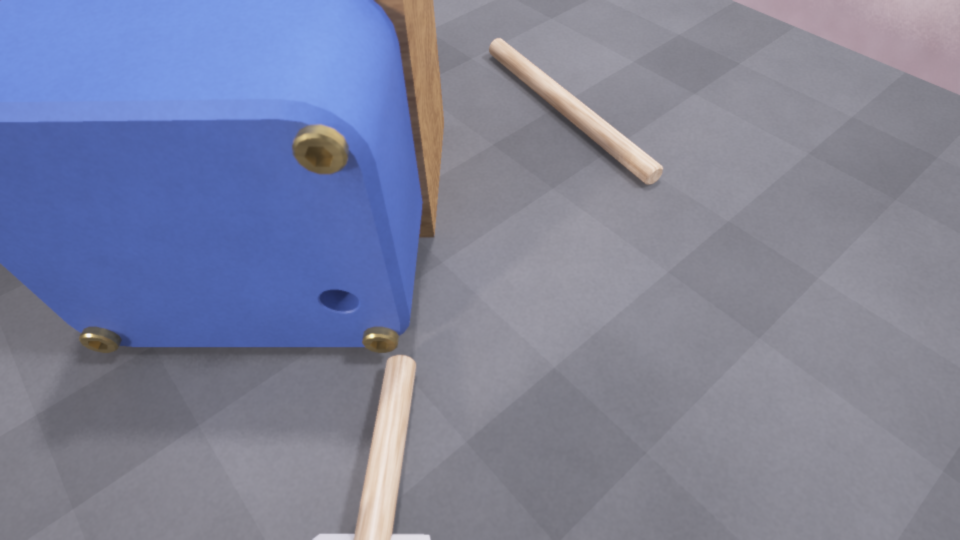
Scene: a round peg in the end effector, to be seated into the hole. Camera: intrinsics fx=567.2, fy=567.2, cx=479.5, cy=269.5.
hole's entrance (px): (339, 301)
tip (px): (401, 361)
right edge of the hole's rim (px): (358, 304)
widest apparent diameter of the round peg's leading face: 24 px
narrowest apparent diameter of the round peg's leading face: 13 px
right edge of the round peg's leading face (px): (413, 363)
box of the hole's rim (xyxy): [319, 290, 358, 312]
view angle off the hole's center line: 56.8 deg
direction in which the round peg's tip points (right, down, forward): [0.04, -0.73, 0.68]
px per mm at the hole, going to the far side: 3.4
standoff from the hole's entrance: 3.0 mm
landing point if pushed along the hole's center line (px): (403, 347)
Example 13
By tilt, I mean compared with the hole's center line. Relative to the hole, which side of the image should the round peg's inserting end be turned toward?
Left
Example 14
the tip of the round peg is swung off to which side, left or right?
right
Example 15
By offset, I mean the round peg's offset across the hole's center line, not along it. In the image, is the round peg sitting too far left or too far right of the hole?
Right
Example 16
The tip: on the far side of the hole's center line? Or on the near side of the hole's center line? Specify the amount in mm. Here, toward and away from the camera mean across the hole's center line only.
far side, 12.0 mm
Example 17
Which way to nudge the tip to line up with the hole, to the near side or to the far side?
near side
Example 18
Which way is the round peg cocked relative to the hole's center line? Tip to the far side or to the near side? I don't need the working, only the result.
far side
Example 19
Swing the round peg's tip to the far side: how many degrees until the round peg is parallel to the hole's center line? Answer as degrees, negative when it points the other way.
-4.8
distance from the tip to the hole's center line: 17.0 mm
